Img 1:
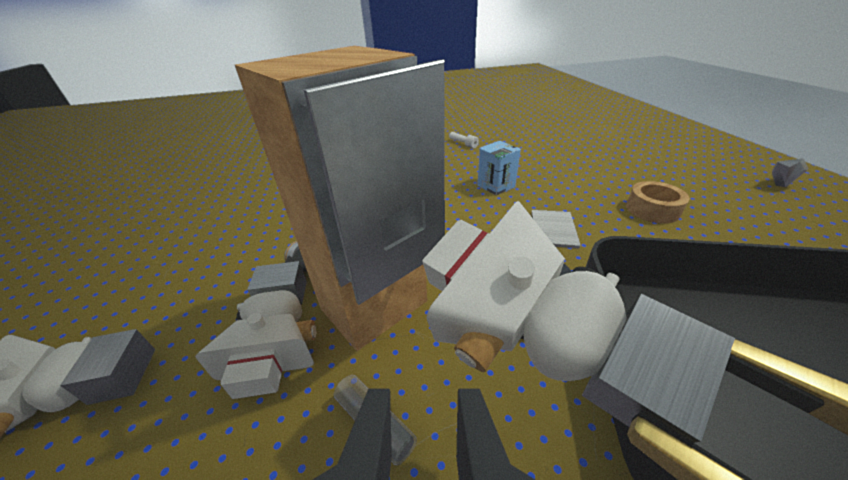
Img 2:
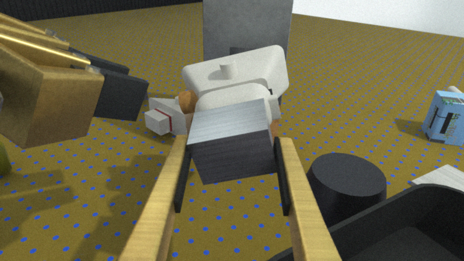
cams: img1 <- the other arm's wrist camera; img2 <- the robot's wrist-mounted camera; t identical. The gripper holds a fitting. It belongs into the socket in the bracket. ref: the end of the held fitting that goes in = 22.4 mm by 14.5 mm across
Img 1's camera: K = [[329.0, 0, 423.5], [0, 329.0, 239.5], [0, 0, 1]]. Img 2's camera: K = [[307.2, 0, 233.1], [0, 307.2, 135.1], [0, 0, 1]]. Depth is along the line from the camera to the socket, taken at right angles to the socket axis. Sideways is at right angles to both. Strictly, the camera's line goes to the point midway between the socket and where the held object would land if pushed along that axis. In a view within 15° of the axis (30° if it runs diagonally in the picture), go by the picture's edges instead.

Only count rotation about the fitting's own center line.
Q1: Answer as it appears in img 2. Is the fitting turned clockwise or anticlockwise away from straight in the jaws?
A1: Anticlockwise
